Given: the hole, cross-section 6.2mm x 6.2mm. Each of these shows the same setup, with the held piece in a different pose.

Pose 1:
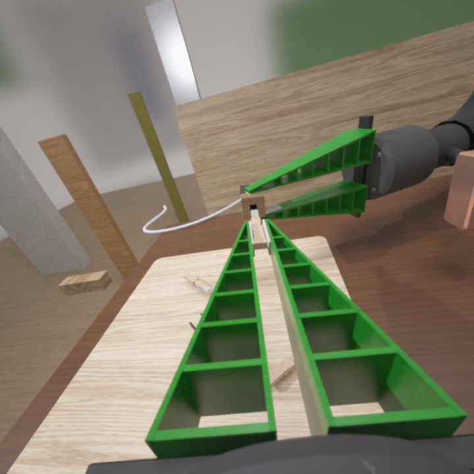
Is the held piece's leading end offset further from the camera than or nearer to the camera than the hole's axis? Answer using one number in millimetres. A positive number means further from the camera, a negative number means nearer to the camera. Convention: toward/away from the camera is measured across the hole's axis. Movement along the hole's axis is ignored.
0.0
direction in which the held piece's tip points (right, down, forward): [-0.02, -0.49, 0.87]
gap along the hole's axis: 10.6 mm

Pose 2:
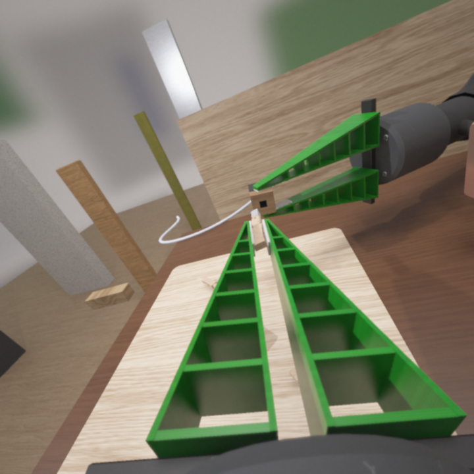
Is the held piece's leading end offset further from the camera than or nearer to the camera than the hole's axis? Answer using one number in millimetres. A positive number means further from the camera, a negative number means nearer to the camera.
+0.4
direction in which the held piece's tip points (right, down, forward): [0.00, -0.49, 0.87]
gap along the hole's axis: 12.9 mm

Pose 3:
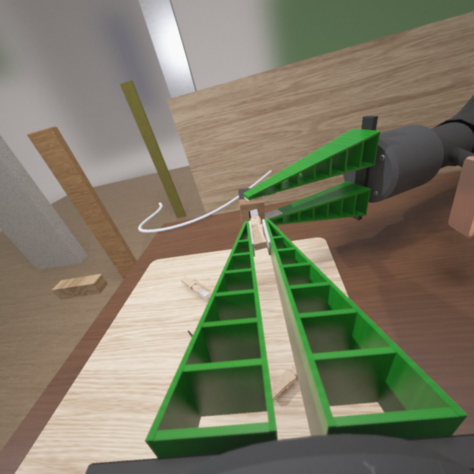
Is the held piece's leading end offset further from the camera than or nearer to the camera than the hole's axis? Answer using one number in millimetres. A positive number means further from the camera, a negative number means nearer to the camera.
-1.4
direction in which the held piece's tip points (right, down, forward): [-0.02, -0.49, 0.87]
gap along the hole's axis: 0.8 mm
